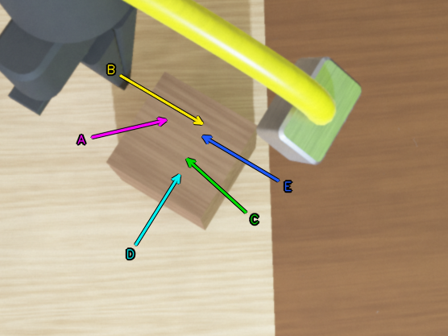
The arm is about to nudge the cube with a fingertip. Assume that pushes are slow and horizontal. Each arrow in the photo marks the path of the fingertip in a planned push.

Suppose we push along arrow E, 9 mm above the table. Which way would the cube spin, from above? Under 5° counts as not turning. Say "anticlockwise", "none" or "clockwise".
anticlockwise
